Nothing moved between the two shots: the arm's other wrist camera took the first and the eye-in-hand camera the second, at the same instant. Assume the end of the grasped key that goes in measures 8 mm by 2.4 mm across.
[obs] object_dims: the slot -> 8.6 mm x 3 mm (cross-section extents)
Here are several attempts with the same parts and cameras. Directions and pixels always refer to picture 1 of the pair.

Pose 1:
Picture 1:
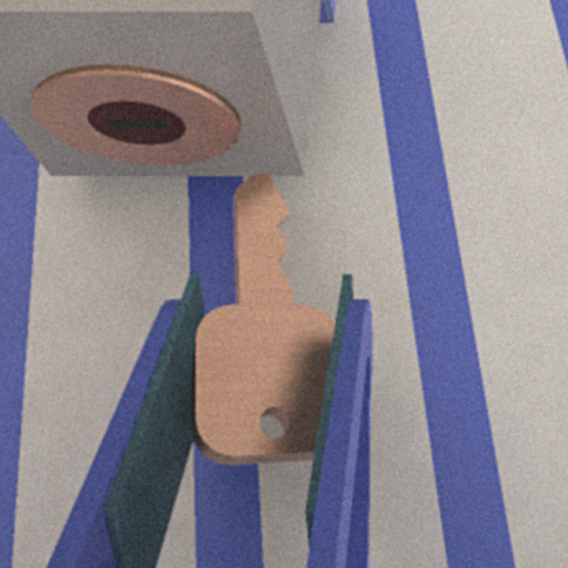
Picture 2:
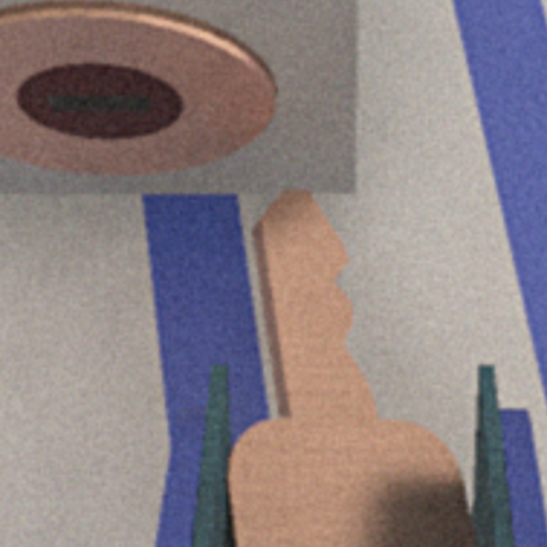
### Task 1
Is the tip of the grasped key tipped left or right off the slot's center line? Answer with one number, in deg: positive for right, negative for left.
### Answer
-8

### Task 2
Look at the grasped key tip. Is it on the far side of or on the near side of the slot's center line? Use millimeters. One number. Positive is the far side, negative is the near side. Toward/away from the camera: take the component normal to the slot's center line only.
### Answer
9.1

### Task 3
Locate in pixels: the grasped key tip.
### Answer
(259, 177)

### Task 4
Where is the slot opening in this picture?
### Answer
(137, 123)

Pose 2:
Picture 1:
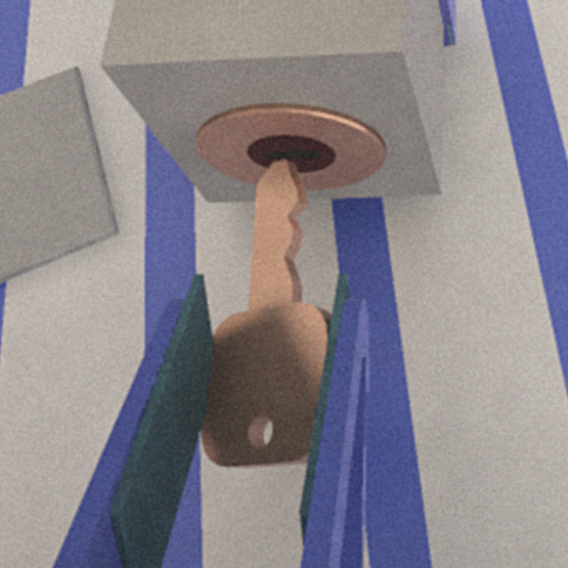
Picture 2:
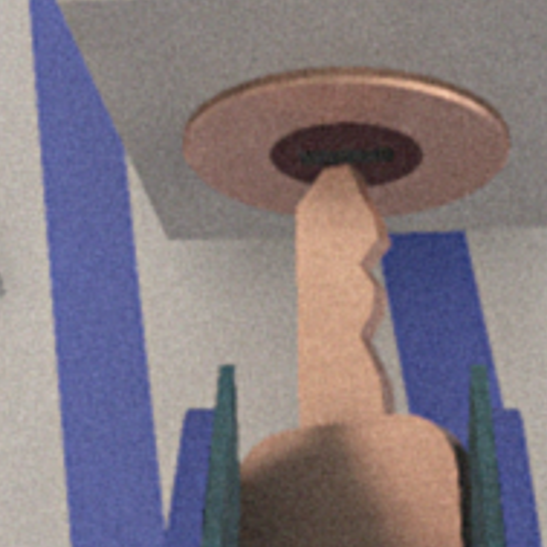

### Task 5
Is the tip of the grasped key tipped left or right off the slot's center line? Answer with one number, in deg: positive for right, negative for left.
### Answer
-2

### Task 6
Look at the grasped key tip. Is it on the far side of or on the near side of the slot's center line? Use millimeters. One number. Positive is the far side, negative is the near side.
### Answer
-3.3

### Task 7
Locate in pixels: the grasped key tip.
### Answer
(284, 163)

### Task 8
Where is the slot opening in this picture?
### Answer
(291, 154)

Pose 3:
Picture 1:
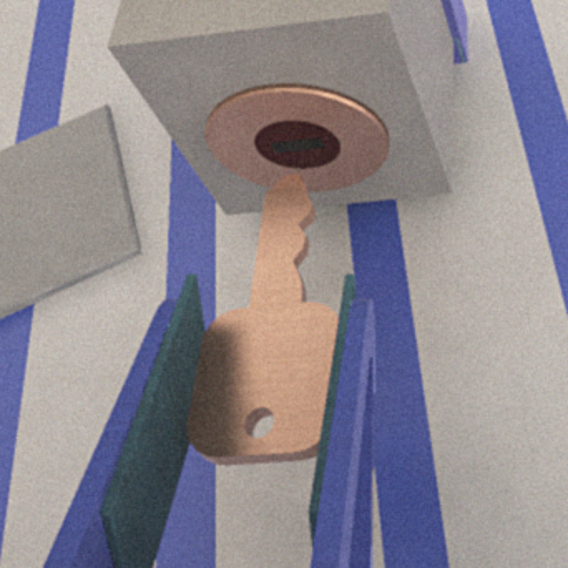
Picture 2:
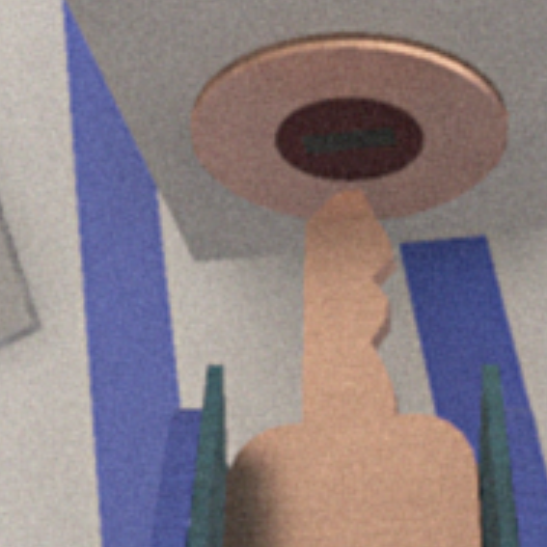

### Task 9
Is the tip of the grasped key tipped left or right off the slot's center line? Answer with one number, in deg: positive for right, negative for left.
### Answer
0

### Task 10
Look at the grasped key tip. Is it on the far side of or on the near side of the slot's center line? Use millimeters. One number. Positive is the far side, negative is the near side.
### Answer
-0.2

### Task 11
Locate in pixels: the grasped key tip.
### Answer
(294, 178)

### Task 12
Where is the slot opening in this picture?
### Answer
(297, 145)
